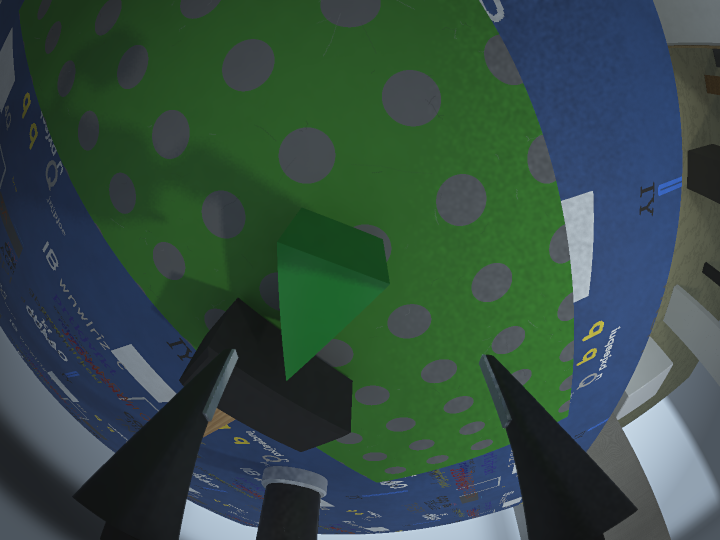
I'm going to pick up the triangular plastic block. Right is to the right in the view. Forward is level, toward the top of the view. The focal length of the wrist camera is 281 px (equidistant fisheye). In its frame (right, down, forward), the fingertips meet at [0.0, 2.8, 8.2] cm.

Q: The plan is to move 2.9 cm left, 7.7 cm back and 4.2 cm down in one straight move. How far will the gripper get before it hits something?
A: About 4.9 cm

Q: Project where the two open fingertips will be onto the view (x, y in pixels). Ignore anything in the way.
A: [250, 387] and [376, 396]

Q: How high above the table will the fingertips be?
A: 2.7 cm
